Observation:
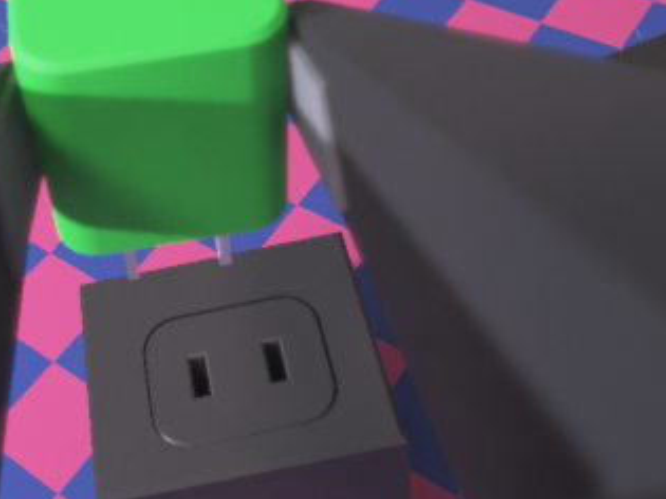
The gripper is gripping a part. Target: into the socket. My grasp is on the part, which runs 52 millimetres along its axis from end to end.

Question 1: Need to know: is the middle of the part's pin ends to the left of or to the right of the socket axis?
left
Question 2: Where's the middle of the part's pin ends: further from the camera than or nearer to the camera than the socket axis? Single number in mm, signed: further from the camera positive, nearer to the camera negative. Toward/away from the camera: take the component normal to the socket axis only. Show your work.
Lower end at (177, 254), socket at (237, 367)
Gap along the axis ≈ 38.4 mm
Pushed straight in, it lands at (215, 401)
Its miss has a component of 27.3 px nearer to the camera
Scale that way ≈ 5.5 px/mm
Offset = 27.3 / 5.5 = 5.0 mm
=> -5.0
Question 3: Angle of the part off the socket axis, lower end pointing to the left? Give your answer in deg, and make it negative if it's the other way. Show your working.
Lower end at (177, 254)
30 mm back along its center line: (158, 112)
If it were straight, that would be at (138, 102)
The difference has a component of 17.7 px to the right
At about 8.26 px/mm, that's 17.7 / 8.26 = 2.1 mm
Its tail end leans asin(2.1 / 30) = 4° that way, so its lower end points to the left
=> 4
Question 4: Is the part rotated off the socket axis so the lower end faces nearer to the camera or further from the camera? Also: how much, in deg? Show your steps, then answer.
If it were straight, the part would be seen about 38° from end-on
It's seen about 34° from end-on
Its tail end leans 38 - 34 = 4° nearer to the camera, so its lower end points further from the camera
=> 4 deg further
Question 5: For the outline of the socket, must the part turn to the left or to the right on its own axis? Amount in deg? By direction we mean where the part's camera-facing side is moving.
0 deg
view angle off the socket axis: 33 deg
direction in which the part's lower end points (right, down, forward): [0.09, 0.72, 0.69]
